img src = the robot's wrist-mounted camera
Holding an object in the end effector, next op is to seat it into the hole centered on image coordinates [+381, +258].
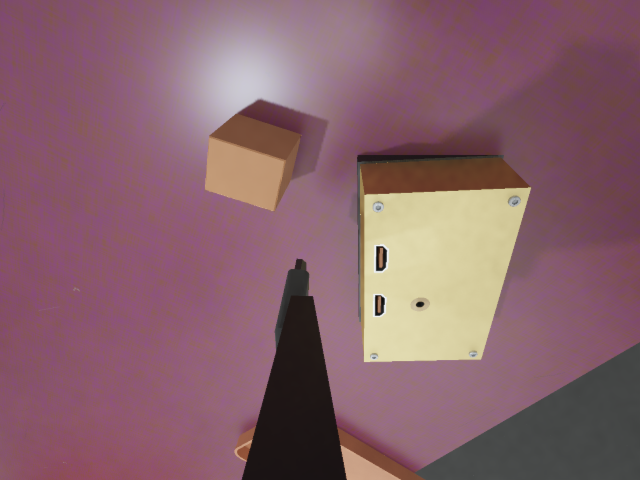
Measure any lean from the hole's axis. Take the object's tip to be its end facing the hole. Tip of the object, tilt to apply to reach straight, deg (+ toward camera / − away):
-8°

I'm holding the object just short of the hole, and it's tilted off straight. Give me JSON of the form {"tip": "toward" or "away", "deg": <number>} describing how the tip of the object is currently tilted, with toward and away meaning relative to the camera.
{"tip": "toward", "deg": 8}

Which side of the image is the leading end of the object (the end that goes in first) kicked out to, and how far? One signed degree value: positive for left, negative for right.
-4°

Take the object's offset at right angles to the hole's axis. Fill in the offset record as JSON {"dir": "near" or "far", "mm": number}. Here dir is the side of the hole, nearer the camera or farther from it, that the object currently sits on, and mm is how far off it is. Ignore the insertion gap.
{"dir": "far", "mm": 2.1}

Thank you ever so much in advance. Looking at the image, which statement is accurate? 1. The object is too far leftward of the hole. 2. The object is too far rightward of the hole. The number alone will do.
1

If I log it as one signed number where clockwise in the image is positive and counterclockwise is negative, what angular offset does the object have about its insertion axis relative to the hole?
7°

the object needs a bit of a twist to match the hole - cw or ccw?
ccw
